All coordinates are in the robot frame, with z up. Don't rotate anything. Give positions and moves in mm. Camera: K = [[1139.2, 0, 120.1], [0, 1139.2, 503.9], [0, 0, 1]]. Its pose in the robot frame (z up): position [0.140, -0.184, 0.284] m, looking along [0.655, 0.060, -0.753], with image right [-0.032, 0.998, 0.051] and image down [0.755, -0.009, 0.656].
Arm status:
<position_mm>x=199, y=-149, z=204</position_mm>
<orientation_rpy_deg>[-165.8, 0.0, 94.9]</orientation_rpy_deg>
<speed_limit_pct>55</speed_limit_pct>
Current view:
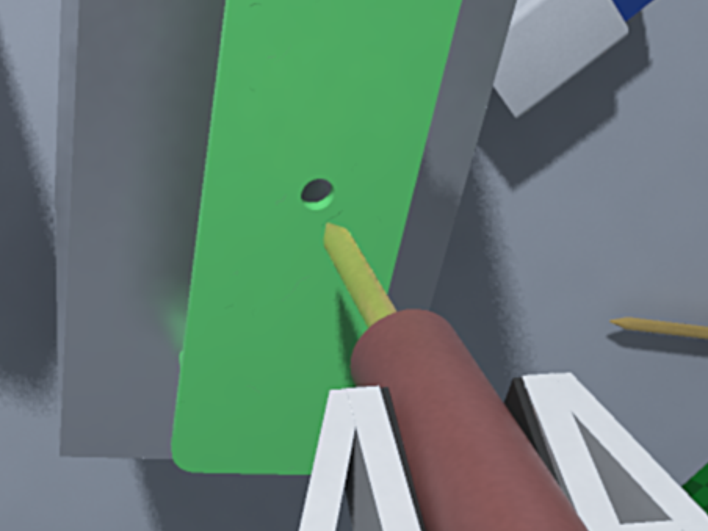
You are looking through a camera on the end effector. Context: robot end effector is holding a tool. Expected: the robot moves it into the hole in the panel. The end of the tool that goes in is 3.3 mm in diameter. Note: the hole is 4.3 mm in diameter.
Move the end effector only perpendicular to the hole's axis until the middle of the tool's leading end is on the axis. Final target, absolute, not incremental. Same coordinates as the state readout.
x=198, y=-149, z=204
